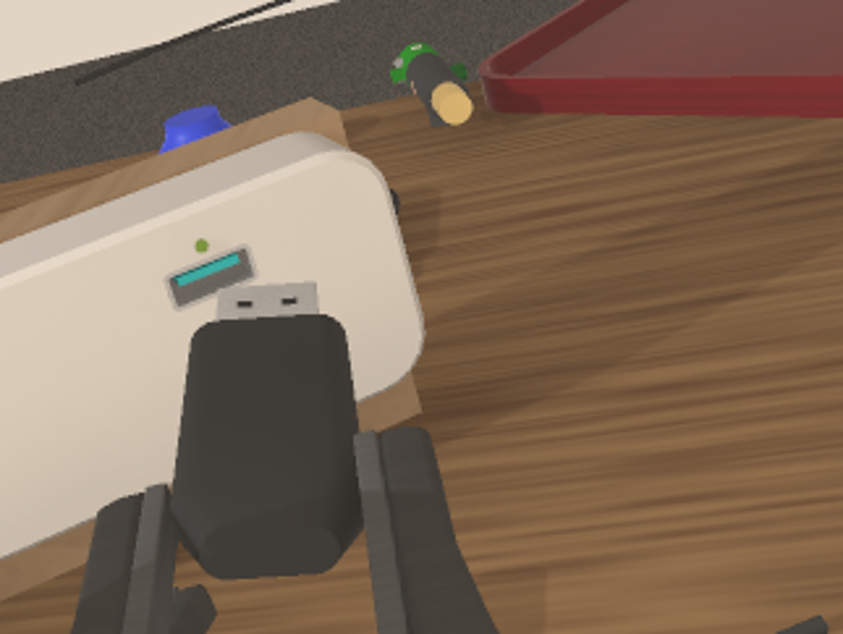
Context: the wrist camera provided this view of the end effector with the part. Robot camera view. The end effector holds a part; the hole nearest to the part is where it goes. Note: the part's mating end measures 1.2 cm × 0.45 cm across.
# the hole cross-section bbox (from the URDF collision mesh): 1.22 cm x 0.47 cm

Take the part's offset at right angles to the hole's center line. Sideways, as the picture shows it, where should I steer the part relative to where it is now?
Further right
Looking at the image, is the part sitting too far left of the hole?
Yes
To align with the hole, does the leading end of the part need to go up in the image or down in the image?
Down
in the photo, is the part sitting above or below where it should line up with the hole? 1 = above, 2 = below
1
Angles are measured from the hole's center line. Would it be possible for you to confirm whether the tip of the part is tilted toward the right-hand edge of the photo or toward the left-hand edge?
It is tilted toward the right-hand edge.
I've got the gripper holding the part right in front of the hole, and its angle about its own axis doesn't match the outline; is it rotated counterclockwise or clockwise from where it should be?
It's rotated 12° clockwise from where it should be.
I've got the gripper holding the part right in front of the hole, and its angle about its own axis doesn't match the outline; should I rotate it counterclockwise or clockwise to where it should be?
Rotate it 12° counterclockwise.
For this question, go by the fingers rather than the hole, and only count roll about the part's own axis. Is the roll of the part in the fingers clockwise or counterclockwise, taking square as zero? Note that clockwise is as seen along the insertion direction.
Clockwise
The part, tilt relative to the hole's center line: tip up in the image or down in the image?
Up
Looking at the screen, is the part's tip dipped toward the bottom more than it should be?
No
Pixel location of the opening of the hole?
(211, 277)
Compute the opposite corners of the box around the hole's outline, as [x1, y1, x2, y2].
[168, 247, 254, 307]
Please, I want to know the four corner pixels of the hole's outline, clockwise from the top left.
(168, 278), (245, 247), (254, 276), (177, 307)
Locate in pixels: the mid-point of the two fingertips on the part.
(265, 476)
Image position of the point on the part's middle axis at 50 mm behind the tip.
(269, 535)
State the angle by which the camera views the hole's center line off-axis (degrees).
24 degrees
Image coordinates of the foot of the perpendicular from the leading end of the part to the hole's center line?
(280, 347)
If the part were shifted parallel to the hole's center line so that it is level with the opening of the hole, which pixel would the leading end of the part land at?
(200, 236)
